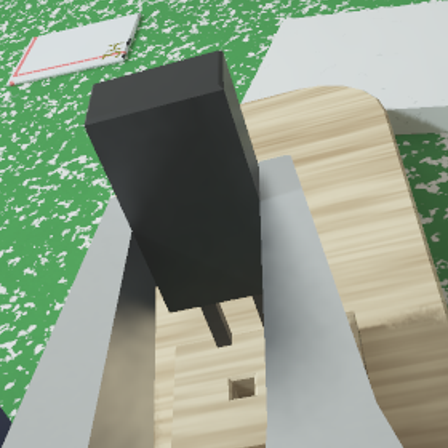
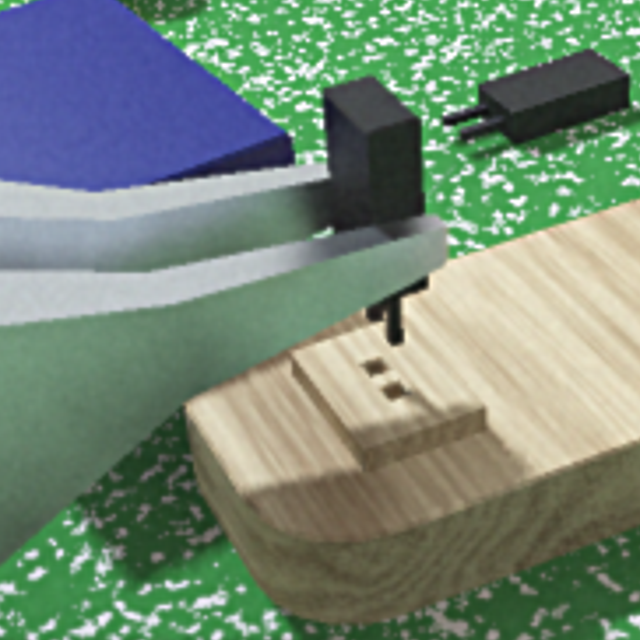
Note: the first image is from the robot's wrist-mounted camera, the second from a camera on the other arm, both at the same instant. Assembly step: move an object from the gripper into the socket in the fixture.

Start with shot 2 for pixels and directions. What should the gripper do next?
It's lined up and straight, so push it straight in.
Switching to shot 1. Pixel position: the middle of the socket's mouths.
(266, 382)
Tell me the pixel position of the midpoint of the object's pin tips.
(249, 335)
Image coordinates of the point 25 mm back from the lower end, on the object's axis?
(171, 131)
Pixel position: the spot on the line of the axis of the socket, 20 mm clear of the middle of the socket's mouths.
(212, 241)
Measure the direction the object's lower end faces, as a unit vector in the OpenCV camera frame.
[0.30, 0.74, 0.61]
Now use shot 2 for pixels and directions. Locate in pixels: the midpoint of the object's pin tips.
(385, 330)
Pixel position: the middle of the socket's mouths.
(385, 378)
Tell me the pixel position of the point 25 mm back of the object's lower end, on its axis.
(372, 139)
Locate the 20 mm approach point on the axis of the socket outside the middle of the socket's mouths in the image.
(375, 234)
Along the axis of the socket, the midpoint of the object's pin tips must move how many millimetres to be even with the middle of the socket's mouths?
6.8 mm
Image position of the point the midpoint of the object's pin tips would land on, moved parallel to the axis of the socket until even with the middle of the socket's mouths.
(388, 377)
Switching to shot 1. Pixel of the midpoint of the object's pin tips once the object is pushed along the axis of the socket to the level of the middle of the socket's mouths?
(265, 379)
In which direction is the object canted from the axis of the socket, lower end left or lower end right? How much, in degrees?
0 degrees
